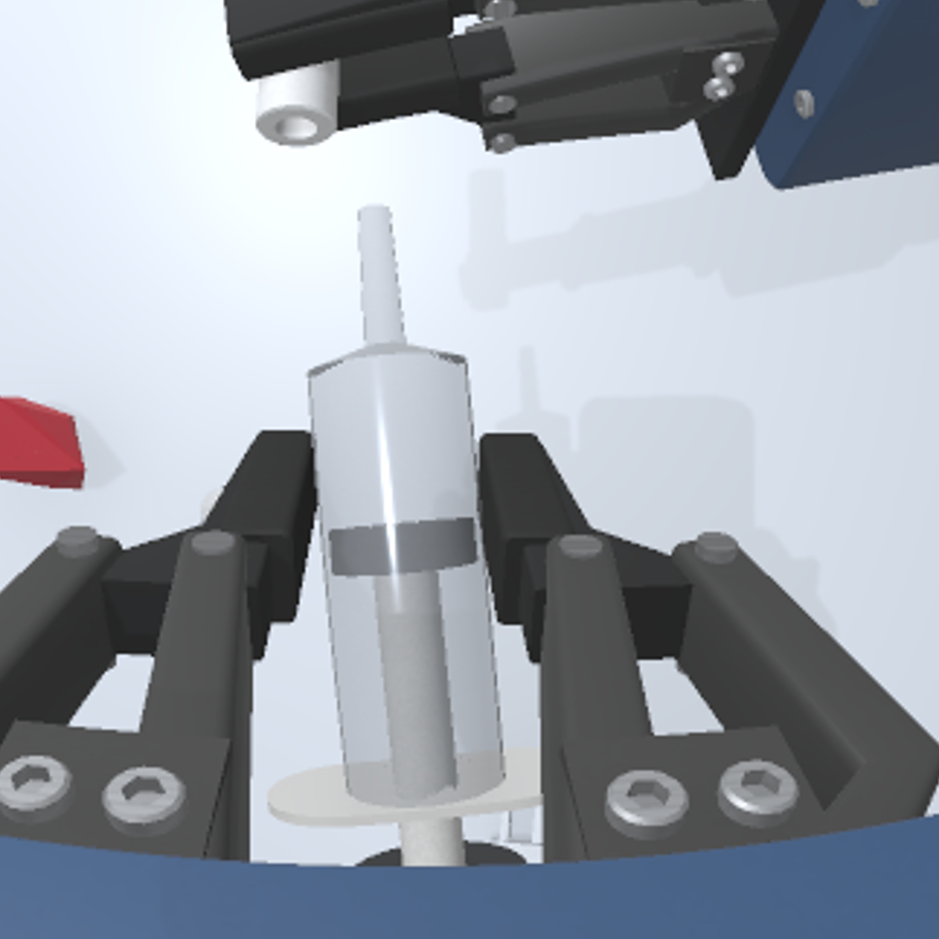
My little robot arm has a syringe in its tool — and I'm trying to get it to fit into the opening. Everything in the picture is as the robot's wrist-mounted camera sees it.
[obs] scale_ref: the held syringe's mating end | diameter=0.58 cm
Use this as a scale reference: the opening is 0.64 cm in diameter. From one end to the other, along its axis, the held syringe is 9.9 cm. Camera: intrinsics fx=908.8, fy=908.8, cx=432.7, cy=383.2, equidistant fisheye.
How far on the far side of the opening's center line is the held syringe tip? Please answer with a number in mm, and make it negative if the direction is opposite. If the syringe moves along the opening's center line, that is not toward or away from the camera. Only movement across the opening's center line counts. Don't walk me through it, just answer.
0

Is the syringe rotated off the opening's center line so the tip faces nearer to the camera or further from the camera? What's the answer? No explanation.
nearer

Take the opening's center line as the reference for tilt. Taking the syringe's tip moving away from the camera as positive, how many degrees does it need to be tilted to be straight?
7°

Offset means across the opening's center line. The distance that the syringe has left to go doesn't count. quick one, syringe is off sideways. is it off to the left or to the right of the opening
to the right

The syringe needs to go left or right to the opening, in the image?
Left

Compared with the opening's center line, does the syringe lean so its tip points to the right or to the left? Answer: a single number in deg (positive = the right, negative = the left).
-5

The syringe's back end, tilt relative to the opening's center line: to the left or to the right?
right

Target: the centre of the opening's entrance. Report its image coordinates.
[296, 128]

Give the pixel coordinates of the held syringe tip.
[373, 210]

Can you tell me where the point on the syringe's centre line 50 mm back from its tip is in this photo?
[404, 558]

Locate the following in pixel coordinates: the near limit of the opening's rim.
[295, 117]

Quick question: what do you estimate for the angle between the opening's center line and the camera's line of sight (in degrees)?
60 deg

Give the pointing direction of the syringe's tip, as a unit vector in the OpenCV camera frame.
[-0.09, -0.99, 0.12]

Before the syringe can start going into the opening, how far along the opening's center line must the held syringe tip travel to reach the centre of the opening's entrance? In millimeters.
13 mm

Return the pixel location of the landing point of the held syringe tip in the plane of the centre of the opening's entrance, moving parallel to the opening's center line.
[374, 131]

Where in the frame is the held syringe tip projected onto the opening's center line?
[292, 207]

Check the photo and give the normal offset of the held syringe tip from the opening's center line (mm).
12 mm
